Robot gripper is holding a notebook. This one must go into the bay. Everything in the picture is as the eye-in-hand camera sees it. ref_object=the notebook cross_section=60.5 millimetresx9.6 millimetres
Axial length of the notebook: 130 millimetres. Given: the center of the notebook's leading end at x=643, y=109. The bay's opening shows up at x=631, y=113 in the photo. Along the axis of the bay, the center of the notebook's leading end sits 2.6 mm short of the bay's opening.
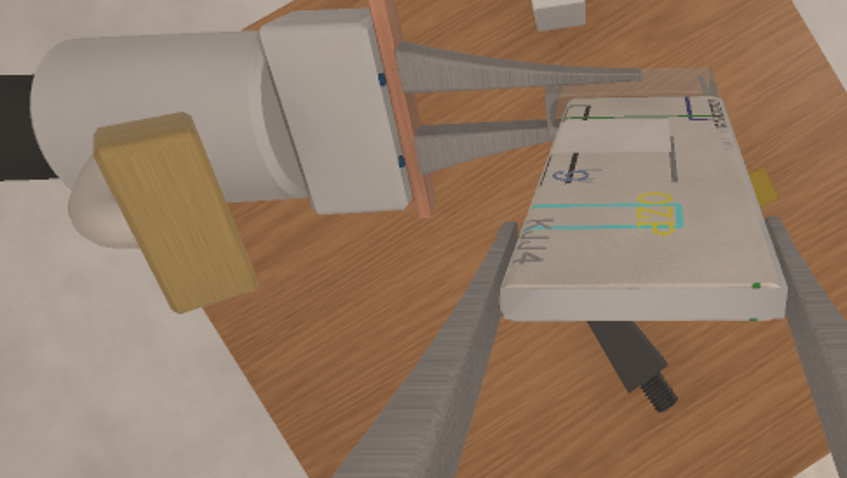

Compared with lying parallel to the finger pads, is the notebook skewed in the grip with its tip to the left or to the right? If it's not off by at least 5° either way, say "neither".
neither

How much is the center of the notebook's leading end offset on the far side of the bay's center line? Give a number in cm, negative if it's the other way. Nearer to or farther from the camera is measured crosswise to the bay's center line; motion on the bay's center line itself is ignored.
-0.3

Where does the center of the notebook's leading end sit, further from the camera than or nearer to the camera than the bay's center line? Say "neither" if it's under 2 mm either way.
Nearer

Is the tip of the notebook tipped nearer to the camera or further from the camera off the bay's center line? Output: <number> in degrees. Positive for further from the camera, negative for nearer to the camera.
+1

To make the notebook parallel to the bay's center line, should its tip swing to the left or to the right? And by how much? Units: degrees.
Left, 1°
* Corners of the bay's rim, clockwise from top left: x=548, y=97, x=714, y=94, x=712, y=129, x=551, y=132
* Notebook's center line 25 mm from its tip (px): x=643, y=131
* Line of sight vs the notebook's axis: 18°
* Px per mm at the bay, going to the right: 2.5
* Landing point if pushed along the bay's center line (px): x=643, y=106
